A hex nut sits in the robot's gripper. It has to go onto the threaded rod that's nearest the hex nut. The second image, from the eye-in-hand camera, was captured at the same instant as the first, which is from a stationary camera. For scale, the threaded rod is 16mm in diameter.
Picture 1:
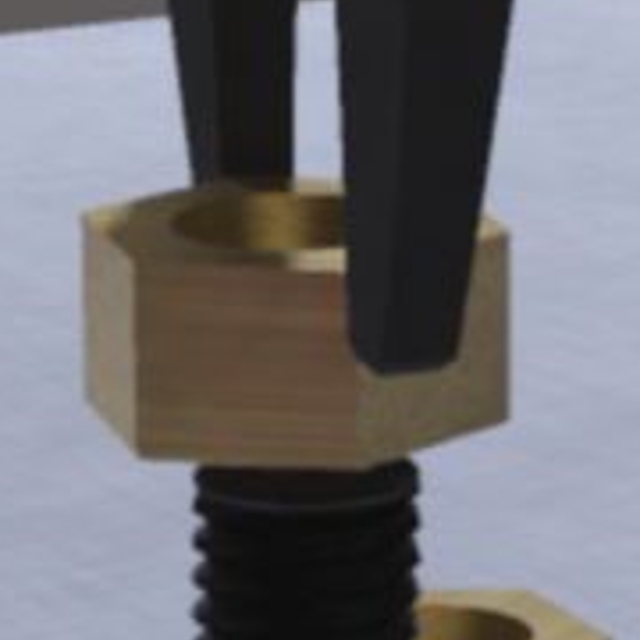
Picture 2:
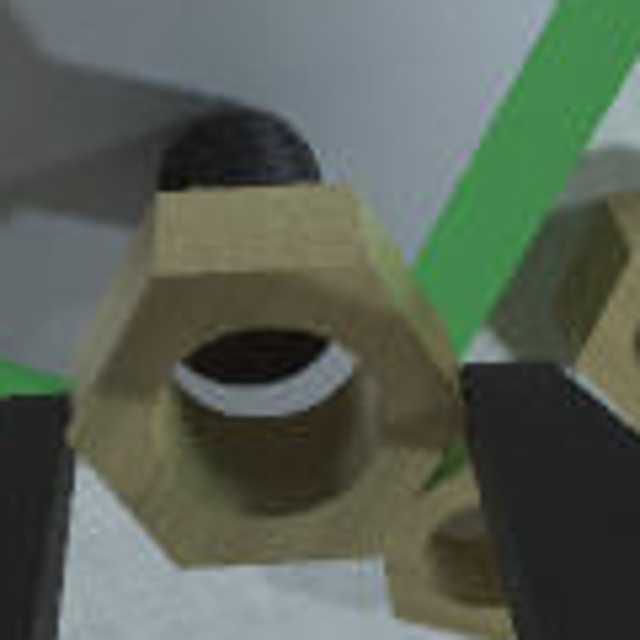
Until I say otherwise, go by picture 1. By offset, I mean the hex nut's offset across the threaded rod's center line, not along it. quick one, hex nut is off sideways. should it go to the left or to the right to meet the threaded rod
to the right
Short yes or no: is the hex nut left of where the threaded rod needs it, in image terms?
Yes
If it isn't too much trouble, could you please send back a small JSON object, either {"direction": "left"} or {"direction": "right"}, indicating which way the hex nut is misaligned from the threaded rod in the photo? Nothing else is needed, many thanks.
{"direction": "left"}
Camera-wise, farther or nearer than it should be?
Farther
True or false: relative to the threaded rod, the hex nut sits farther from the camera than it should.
True
